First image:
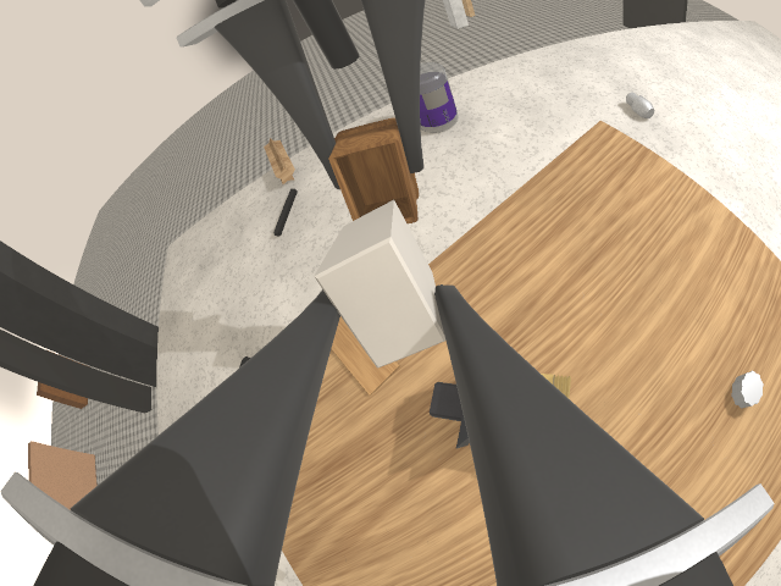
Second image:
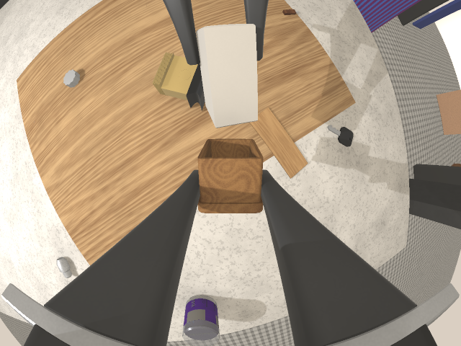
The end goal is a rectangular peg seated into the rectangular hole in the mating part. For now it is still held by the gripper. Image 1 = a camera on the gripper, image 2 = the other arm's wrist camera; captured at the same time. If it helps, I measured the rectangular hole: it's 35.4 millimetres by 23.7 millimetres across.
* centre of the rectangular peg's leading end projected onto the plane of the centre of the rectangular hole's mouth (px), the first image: [389, 227]
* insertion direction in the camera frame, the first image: [0.02, -0.72, 0.69]
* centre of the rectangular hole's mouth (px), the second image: [230, 146]

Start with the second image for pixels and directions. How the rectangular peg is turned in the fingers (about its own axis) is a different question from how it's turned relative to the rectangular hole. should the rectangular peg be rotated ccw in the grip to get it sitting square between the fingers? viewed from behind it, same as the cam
no

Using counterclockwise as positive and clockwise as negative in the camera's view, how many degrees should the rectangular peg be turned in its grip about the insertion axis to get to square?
-28.8°
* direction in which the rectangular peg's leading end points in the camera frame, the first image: [0.03, -0.45, 0.89]

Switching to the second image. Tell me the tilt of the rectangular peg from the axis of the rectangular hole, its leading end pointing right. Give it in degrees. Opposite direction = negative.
4.2

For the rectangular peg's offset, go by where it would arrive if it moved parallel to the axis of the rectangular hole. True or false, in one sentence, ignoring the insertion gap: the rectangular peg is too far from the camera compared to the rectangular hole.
True, it is too far from the camera.
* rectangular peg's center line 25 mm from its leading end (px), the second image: [225, 73]
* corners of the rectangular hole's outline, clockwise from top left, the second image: [211, 139], [249, 139], [257, 156], [203, 156]
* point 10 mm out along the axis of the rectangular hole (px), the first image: [374, 201]
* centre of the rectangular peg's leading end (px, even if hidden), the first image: [388, 248]
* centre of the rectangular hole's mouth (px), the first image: [375, 189]
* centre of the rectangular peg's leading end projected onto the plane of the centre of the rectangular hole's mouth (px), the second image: [229, 138]
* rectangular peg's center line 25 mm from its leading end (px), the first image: [386, 272]
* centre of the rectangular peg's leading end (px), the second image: [229, 113]

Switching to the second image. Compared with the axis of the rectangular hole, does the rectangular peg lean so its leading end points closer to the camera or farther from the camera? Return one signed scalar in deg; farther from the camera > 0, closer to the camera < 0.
18.8

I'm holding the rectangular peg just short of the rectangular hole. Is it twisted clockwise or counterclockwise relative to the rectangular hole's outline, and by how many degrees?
Counterclockwise, 14.2 degrees.

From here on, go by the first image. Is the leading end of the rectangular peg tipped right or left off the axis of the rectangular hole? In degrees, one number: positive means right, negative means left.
1.9
